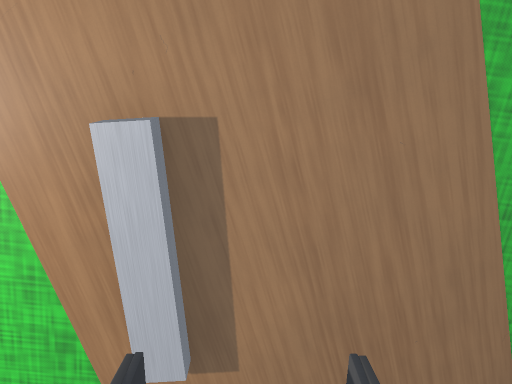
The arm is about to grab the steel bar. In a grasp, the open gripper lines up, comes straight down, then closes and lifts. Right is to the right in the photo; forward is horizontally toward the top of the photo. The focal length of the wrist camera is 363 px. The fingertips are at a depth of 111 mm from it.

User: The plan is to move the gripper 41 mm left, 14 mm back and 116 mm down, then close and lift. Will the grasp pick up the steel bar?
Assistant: No
